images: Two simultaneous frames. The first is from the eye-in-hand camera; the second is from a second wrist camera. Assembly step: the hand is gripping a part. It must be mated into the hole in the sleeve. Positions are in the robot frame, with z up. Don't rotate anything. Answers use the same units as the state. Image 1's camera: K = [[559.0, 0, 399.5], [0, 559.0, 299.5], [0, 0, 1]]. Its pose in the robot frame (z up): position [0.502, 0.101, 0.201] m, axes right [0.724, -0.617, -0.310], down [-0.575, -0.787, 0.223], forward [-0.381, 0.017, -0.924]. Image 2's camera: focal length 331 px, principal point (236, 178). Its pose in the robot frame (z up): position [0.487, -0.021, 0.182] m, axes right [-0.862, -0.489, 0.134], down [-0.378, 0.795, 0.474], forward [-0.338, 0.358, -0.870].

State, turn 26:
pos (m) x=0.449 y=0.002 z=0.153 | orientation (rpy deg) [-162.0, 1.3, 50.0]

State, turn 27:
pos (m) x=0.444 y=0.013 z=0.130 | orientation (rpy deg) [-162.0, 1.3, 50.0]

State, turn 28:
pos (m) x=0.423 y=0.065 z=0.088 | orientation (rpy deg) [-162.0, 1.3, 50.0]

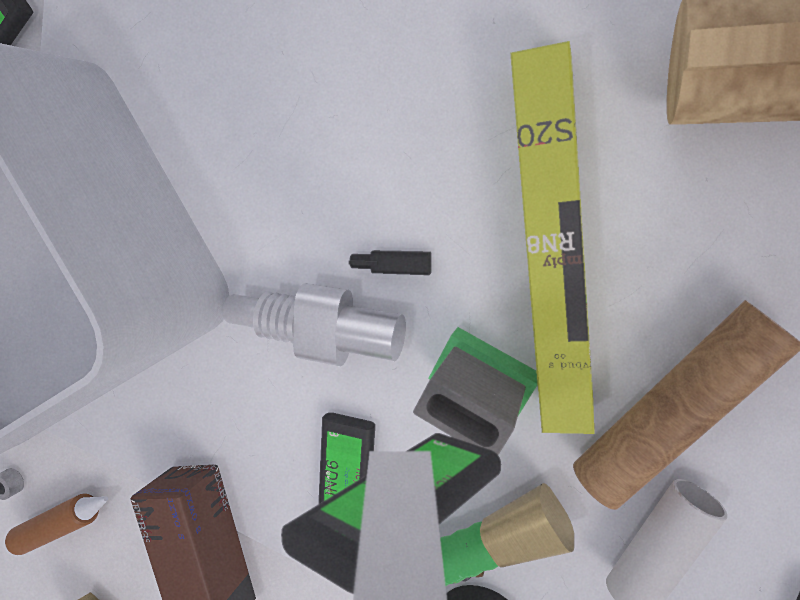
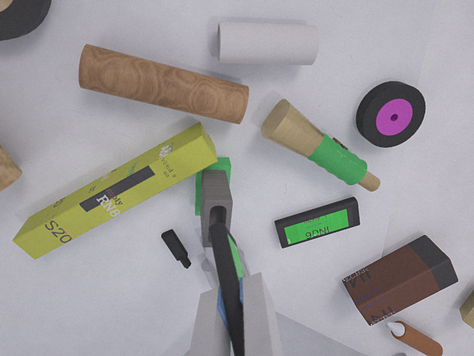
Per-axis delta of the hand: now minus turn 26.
x=-0.026 y=0.063 z=-0.065

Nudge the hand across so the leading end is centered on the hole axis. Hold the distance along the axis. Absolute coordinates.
x=0.422 y=0.070 z=0.088

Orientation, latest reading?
[-162.0, 1.3, 50.0]
